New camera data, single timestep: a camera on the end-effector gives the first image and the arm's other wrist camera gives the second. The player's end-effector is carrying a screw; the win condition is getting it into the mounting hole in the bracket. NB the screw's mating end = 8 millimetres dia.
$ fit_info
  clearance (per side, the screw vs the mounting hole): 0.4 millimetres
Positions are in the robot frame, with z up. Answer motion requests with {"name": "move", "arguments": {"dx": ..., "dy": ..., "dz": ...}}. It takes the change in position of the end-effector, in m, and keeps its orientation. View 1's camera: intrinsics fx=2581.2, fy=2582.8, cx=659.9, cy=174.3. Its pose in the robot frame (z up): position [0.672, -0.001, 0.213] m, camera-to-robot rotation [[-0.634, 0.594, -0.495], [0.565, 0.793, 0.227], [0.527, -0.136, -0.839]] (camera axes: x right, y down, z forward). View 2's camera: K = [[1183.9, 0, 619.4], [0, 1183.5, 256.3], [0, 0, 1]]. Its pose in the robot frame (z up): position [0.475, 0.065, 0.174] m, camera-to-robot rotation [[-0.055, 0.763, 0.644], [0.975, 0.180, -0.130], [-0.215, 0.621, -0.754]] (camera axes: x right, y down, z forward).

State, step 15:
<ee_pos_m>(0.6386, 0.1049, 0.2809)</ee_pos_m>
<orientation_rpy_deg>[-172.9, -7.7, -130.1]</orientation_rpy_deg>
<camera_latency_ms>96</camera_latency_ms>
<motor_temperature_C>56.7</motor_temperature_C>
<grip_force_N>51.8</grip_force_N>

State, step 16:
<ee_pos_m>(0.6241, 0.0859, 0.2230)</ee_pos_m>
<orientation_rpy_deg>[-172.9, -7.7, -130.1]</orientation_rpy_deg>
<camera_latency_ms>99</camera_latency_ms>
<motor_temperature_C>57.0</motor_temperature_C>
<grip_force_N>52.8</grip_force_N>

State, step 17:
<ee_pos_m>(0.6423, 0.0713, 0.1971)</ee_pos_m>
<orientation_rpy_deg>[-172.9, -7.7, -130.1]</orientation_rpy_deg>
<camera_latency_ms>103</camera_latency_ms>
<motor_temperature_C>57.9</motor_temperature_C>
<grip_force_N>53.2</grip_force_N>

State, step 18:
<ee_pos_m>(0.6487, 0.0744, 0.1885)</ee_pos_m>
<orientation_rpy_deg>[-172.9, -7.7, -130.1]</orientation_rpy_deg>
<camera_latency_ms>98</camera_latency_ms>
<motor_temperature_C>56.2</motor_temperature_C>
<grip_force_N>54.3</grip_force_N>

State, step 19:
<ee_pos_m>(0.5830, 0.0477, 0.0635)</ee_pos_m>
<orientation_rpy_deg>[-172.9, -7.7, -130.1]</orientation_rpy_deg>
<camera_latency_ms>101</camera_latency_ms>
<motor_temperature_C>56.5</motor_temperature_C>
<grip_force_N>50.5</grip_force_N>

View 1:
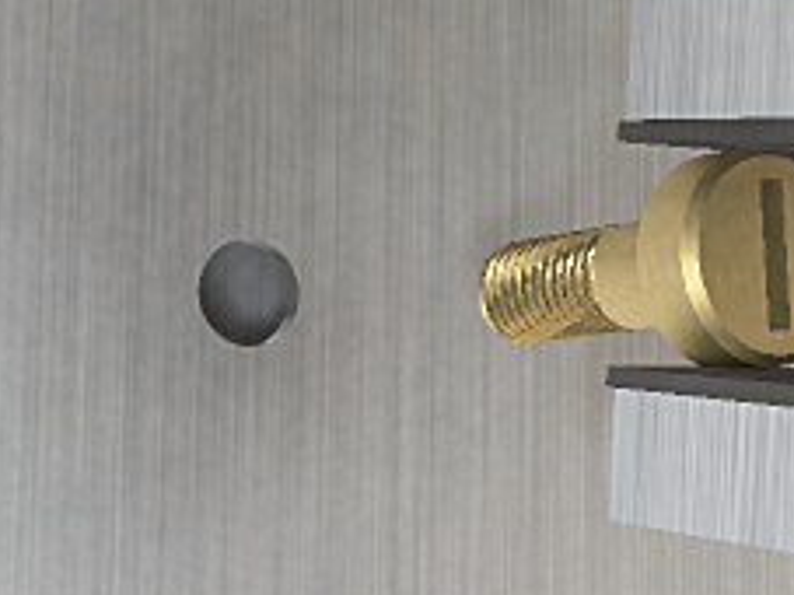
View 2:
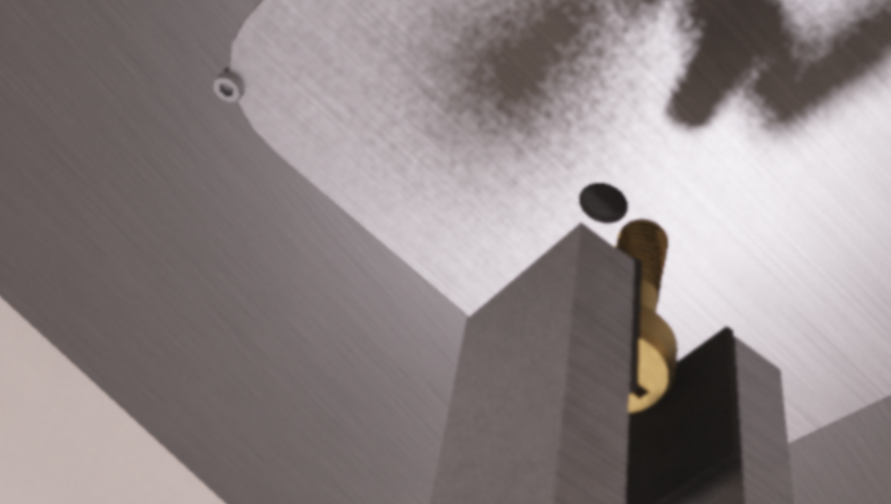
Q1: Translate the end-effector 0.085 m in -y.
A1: {"name": "move", "arguments": {"dx": 0.0000, "dy": -0.0850, "dz": 0.0000}}
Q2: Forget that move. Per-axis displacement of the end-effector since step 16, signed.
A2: (-0.0411, -0.0382, -0.1595)
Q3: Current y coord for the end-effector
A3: 0.0477 m
